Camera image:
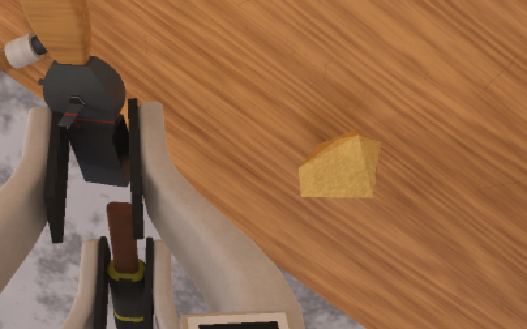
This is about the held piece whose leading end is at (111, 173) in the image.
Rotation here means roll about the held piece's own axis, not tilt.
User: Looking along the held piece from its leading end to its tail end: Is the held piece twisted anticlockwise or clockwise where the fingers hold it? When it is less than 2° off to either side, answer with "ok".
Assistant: anticlockwise
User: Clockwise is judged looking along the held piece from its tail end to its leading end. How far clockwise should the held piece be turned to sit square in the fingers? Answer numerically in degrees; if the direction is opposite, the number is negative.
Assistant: -23
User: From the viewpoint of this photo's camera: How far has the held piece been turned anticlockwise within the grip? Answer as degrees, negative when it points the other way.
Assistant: -23
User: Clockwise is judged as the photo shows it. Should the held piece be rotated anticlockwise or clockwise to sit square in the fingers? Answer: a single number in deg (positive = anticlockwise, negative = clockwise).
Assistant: 23
